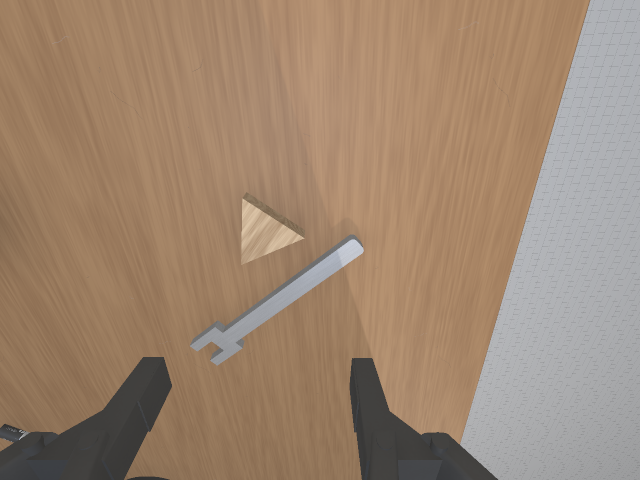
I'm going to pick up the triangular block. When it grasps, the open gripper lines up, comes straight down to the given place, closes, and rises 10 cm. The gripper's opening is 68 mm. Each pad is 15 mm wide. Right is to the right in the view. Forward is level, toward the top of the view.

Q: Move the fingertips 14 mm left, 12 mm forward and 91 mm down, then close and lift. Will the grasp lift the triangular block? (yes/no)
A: no

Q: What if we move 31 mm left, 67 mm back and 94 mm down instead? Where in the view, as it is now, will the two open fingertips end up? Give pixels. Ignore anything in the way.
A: (201, 330) and (292, 330)
